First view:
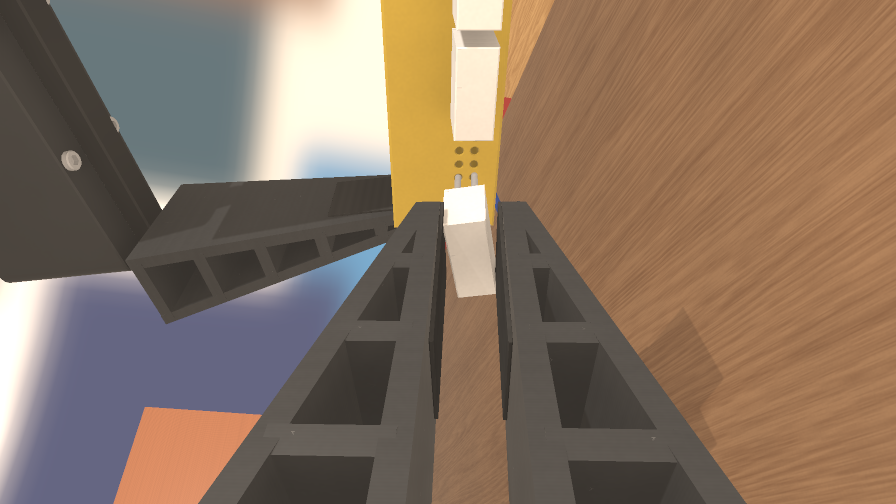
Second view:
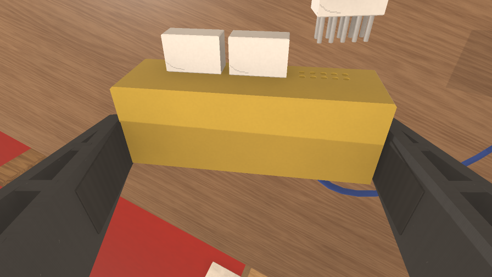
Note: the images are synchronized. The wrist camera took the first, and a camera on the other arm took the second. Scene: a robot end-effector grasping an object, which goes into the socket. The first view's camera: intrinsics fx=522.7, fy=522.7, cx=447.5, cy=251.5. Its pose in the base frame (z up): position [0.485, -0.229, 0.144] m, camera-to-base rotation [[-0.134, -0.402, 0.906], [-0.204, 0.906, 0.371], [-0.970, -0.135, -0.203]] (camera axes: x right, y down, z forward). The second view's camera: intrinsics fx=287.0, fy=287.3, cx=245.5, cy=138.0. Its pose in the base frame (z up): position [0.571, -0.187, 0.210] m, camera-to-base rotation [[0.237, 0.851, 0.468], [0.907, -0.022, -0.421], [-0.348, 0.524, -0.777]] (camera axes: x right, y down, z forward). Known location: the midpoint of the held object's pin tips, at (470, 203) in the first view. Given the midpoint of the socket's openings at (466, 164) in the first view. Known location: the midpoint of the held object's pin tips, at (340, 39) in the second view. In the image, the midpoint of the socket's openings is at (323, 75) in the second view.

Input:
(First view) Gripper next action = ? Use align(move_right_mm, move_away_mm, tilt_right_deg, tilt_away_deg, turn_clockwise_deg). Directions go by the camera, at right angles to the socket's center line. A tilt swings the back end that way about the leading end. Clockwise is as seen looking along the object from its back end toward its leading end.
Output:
align(0.4, -3.2, 5, 1, 11)

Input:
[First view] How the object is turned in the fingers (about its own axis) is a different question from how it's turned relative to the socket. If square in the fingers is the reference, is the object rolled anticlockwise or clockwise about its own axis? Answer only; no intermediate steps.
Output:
anticlockwise
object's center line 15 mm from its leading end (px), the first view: (470, 244)
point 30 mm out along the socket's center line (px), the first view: (479, 242)
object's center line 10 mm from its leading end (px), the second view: (347, 4)
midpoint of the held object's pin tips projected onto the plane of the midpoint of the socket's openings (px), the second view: (333, 75)
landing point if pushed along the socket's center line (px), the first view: (466, 176)
